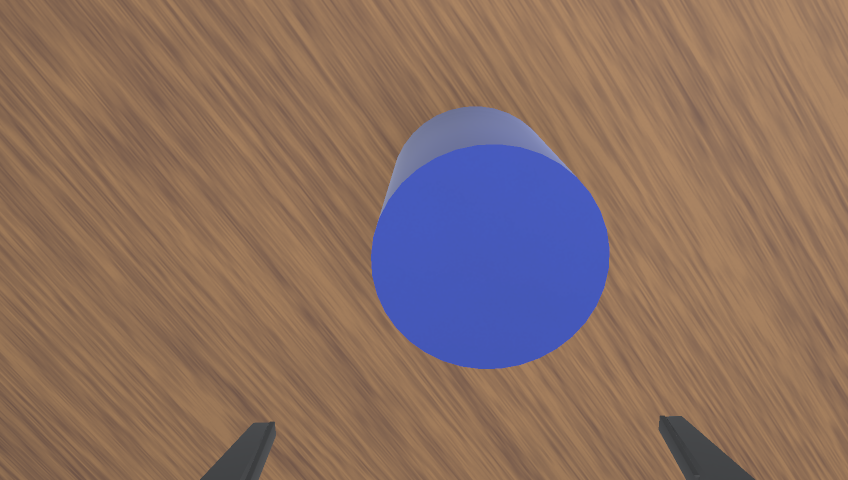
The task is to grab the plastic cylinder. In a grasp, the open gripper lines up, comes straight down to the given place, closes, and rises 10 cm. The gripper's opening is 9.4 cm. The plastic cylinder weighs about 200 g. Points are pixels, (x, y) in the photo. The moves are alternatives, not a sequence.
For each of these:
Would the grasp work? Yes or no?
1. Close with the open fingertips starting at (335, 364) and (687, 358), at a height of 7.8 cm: No
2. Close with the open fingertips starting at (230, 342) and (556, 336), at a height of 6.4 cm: No
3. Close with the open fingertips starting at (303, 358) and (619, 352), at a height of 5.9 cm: No
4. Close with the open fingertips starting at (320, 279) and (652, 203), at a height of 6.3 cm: Yes
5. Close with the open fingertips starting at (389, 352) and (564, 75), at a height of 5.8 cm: Yes
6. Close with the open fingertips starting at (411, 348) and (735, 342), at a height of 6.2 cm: No
